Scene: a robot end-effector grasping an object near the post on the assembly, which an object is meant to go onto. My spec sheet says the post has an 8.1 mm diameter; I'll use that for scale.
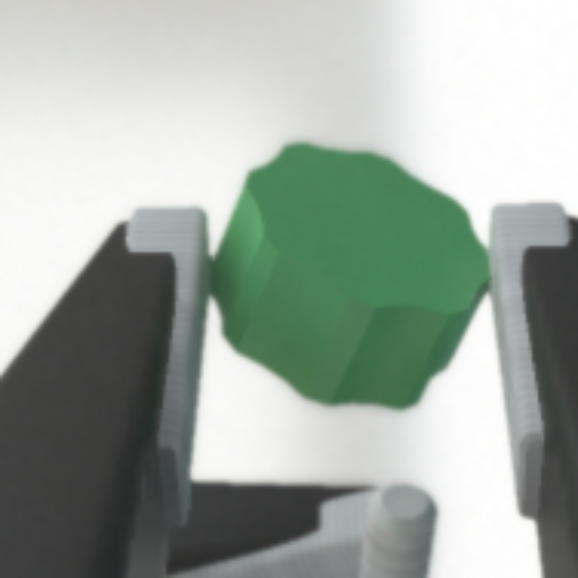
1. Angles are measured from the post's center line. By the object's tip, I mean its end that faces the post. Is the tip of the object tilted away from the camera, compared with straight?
No
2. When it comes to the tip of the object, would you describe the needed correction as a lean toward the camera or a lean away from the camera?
Away
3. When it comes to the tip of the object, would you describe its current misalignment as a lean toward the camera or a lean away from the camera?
Toward
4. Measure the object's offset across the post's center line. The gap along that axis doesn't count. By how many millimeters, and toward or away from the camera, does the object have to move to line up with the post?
2.0 mm away from the camera.
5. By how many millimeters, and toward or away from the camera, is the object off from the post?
2.0 mm toward the camera.
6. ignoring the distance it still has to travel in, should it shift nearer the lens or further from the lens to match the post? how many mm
further from the lens, 2.0 mm
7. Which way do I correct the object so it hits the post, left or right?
right
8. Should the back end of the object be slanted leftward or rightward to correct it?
It should be slanted leftward.
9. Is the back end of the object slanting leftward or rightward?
It slants rightward.
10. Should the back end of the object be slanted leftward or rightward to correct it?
It should be slanted leftward.
